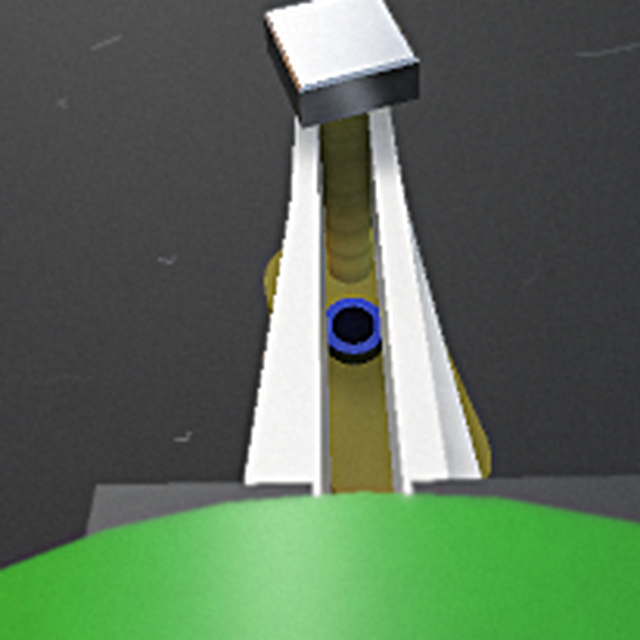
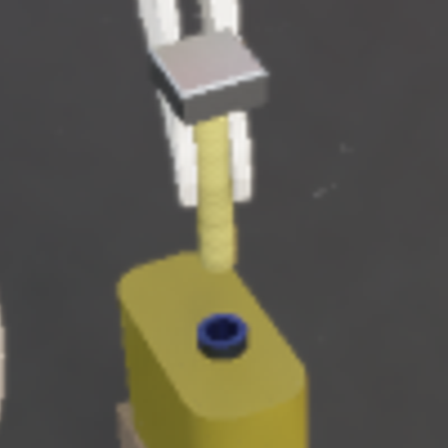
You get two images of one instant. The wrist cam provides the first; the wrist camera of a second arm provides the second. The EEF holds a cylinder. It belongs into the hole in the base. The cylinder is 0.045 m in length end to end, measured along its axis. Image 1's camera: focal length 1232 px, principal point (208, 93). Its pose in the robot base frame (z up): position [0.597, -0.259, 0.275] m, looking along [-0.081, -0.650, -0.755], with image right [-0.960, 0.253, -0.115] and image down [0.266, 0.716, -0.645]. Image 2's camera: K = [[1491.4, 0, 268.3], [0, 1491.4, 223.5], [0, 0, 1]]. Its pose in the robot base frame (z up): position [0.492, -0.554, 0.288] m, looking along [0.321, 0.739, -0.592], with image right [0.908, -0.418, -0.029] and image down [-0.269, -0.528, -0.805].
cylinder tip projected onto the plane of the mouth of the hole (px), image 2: (222, 329)
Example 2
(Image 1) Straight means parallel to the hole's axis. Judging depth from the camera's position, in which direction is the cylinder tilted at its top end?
Away from the camera's position
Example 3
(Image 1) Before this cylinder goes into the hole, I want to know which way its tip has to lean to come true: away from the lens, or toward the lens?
Away from the lens
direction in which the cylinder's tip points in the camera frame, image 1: [0.11, 0.72, 0.69]
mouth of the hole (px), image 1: (353, 325)
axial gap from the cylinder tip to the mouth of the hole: 0.0164 m
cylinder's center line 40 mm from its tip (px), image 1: (340, 66)
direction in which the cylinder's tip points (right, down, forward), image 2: [0.02, 0.74, 0.67]
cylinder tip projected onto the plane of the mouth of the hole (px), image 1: (353, 325)
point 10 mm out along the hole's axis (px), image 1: (351, 291)
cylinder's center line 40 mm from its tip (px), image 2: (208, 84)
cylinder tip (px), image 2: (218, 261)
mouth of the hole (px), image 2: (222, 329)
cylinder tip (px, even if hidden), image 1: (350, 268)
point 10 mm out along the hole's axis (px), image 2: (219, 288)
